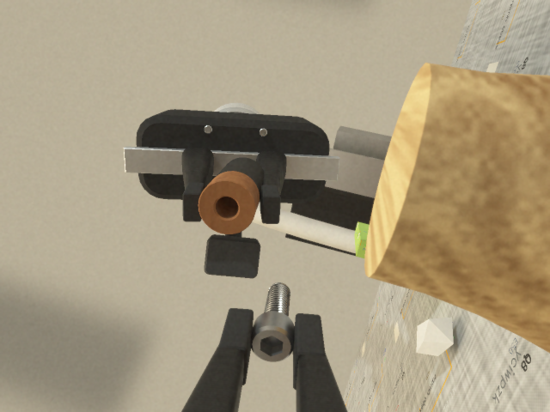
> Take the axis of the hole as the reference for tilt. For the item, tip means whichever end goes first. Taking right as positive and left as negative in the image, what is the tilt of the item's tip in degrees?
2°

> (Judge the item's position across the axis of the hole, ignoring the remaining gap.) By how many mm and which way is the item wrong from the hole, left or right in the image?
28 mm right

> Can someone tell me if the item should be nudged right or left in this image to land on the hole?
It should be nudged left.

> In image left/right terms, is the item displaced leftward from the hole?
No

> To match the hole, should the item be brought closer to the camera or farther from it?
Closer

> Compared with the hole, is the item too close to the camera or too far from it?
Too far
